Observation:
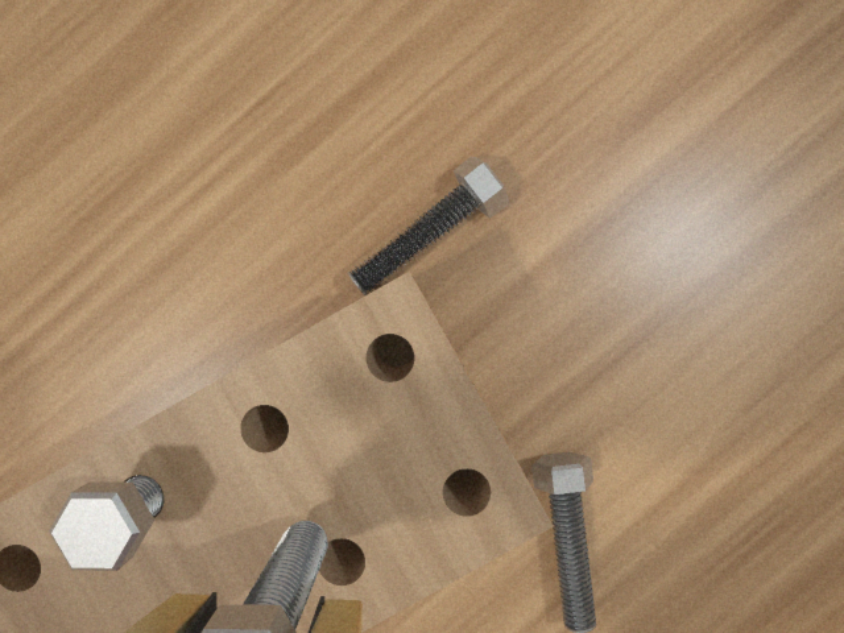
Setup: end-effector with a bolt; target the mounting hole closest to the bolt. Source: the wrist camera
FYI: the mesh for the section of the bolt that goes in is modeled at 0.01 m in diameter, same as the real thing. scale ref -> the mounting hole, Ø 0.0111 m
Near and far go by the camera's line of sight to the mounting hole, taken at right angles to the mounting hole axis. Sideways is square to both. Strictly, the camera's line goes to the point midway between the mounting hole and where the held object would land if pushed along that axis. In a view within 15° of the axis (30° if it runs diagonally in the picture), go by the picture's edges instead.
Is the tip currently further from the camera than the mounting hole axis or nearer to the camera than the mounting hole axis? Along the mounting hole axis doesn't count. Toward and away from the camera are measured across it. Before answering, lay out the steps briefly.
Tip at [305, 541], mounting hole at [341, 562]
Gap along the axis ≈ 7.1 mm
Pushed straight in, it lands at [311, 529]
Its miss has a component of 19.5 px nearer to the camera
Scale that way ≈ 4.31 px/mm
Offset = 19.5 / 4.31 = 4.5 mm
So: nearer

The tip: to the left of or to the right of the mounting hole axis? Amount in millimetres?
9.1 mm left
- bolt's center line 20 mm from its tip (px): [285, 583]
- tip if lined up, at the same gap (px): [337, 575]
